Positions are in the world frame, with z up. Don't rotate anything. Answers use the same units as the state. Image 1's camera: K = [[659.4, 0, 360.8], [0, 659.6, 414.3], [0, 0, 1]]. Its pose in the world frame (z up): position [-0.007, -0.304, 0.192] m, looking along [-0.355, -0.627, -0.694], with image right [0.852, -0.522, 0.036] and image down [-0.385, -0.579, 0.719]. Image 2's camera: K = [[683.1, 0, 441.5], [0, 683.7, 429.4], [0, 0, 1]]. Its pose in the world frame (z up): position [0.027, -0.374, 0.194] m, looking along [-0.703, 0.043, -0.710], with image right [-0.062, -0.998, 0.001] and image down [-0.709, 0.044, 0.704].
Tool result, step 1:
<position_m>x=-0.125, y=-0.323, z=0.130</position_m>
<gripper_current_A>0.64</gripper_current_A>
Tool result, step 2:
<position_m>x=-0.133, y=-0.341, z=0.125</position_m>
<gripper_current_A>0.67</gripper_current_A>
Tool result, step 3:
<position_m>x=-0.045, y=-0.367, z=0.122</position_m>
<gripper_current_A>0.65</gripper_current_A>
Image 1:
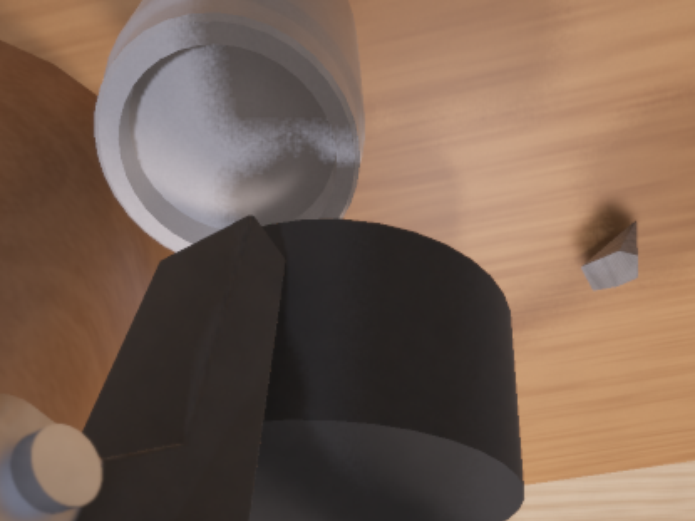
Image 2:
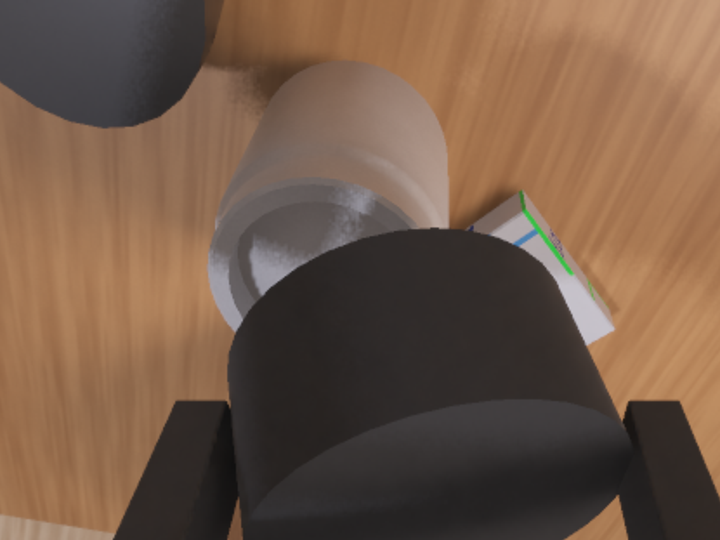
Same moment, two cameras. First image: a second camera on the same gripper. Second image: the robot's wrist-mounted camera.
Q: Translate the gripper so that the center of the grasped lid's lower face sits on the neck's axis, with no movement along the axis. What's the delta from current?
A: x=-0.012, y=0.020, z=0.000
